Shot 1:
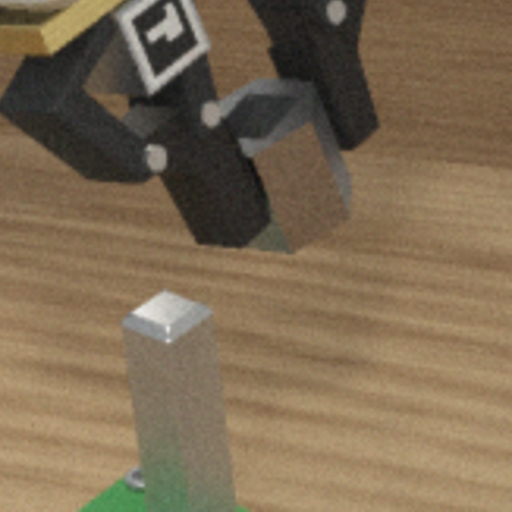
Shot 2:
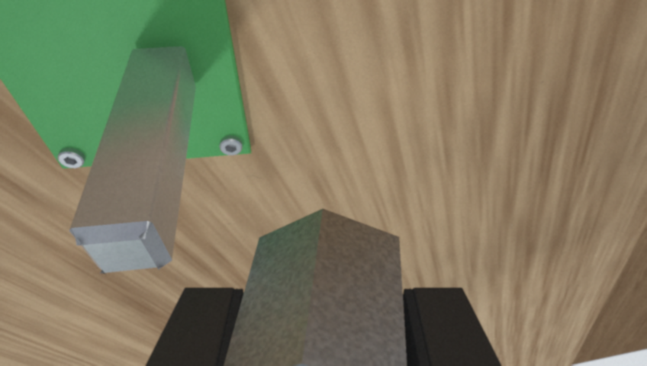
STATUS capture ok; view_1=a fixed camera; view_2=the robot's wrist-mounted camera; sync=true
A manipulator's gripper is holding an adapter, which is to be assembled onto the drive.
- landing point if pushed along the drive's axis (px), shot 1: [297, 228]
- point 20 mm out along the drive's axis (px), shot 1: [153, 214]
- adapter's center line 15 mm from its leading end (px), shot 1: [270, 152]
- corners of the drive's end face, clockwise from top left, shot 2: [74, 242], [144, 235], [163, 269], [101, 275]
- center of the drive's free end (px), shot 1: [165, 308]
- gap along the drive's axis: 3.2 mm

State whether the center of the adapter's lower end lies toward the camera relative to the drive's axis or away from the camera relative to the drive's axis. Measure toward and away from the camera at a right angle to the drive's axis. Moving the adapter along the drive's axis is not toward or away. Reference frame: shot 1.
away

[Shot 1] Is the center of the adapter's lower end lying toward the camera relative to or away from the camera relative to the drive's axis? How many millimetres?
away, 22.4 mm
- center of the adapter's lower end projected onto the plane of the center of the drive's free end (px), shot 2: [329, 245]

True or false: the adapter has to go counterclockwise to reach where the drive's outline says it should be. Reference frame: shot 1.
False.

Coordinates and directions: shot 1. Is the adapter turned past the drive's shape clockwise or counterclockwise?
counterclockwise
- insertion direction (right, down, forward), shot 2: [-0.12, -0.75, 0.65]
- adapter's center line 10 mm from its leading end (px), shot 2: [326, 313]
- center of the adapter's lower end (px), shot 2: [331, 260]

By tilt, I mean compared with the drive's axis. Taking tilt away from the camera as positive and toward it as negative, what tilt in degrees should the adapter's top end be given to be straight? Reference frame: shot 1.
+4°

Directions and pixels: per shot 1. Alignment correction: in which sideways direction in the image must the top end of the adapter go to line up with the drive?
Right
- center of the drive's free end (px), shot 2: [121, 256]
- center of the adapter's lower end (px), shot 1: [295, 213]
